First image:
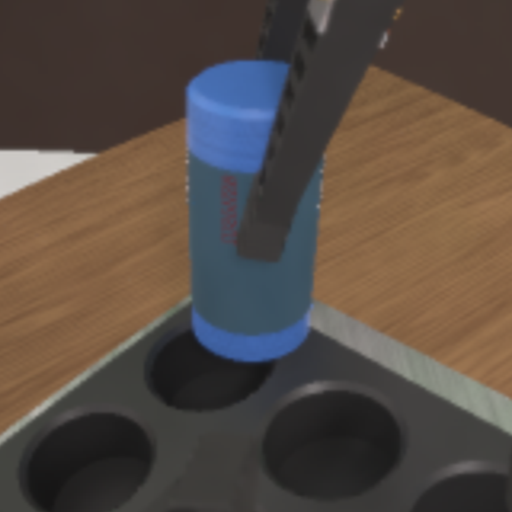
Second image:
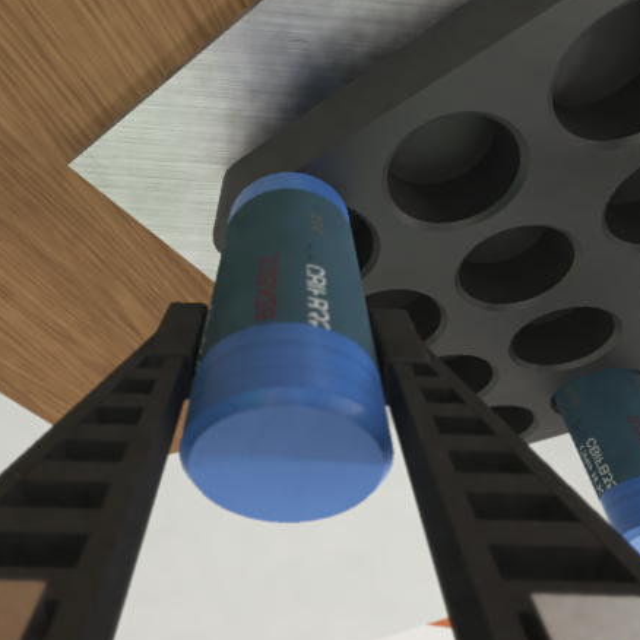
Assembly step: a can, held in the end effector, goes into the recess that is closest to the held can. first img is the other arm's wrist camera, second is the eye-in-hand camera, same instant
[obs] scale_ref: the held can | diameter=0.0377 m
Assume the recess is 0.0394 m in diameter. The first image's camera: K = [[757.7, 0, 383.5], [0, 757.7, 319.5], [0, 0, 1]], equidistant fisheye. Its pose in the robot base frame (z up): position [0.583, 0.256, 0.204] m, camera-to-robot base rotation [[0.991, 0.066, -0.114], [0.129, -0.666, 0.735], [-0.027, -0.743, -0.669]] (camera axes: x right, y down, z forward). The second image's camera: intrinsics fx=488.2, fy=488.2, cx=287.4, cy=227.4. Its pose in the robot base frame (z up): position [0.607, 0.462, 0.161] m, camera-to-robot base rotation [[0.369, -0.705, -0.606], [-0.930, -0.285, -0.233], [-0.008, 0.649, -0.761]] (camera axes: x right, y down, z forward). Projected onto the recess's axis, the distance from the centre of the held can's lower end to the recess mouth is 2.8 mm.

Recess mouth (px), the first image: [209, 360]
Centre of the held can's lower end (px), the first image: [251, 325]
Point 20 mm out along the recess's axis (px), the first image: [197, 312]
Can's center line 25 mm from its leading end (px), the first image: [252, 262]
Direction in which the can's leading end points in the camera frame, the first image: [-0.13, 0.76, 0.63]
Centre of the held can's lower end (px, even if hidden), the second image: [289, 223]
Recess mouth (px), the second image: [316, 252]
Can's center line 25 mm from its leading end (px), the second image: [288, 270]
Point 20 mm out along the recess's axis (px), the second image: [318, 296]
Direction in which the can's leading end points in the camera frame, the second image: [0.01, -0.52, 0.85]
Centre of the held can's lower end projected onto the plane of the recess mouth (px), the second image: [289, 218]
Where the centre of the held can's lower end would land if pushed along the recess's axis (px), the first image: [252, 331]

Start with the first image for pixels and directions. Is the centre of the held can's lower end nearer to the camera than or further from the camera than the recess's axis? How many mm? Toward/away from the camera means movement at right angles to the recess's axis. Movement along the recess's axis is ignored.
8.6 mm further

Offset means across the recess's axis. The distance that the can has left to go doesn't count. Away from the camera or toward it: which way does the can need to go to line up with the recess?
toward
